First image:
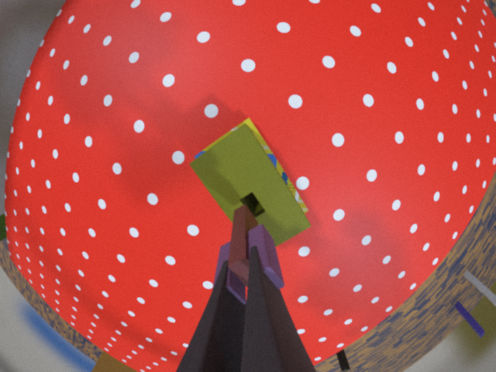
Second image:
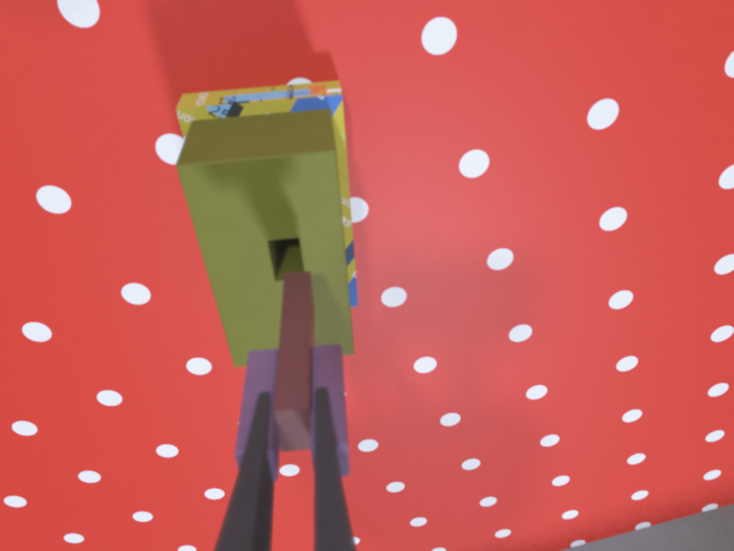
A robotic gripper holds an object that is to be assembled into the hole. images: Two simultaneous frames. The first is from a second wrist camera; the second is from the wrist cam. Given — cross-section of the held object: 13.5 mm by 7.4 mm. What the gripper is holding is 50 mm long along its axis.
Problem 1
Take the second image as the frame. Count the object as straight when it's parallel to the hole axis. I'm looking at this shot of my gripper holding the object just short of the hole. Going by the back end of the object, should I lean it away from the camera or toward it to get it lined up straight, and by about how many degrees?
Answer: Away from the camera, 3°
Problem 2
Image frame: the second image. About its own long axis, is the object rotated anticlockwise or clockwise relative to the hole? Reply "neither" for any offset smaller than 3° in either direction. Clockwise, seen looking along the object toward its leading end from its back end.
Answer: neither
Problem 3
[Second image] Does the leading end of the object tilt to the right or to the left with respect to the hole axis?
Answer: Right
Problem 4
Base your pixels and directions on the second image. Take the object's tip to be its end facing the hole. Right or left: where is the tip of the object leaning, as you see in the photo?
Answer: right
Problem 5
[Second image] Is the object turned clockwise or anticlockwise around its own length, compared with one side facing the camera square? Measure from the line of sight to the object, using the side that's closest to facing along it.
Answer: Anticlockwise
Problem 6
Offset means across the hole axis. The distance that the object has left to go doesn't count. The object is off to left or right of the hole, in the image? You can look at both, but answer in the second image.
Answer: Right
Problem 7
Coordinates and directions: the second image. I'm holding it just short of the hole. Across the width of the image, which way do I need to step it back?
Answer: To the left.
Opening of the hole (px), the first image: [252, 205]
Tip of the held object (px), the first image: [246, 216]
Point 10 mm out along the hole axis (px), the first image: [252, 211]
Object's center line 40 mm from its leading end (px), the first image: [246, 258]
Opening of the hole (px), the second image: [286, 260]
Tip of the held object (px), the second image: [299, 291]
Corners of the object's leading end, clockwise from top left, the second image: [284, 272], [310, 271], [314, 308], [289, 310]
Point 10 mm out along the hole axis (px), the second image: [286, 280]
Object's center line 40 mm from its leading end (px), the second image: [296, 395]
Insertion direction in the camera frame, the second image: [-0.10, -0.61, 0.78]
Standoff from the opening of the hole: 14.2 mm
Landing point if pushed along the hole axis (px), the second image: [299, 262]
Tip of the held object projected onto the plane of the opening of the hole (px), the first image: [247, 207]
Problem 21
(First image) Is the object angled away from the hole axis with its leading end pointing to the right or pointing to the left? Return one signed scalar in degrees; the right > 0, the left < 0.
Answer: -3
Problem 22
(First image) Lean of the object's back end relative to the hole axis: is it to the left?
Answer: No
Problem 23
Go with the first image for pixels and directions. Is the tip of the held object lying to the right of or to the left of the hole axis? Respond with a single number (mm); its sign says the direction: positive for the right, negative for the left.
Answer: -3.5
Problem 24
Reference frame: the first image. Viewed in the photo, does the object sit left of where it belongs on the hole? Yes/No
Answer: Yes
